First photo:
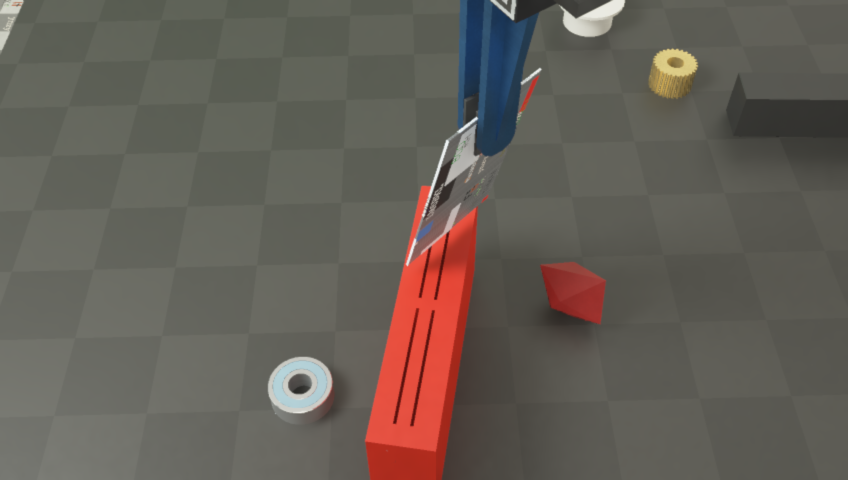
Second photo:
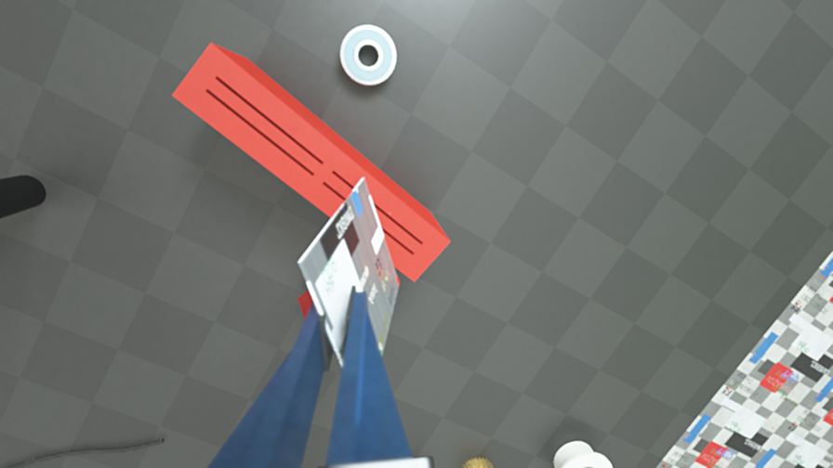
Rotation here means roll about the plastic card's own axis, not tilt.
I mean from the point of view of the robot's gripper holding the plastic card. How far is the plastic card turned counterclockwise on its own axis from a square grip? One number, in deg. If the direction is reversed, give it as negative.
14
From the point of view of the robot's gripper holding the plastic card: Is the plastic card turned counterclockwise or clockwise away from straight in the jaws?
Counterclockwise
